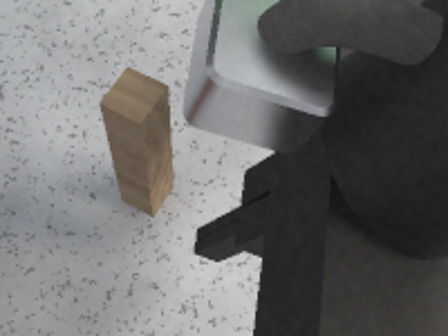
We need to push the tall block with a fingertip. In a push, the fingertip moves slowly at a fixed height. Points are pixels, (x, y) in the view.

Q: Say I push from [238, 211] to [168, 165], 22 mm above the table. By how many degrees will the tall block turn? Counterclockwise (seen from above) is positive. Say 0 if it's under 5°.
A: 25
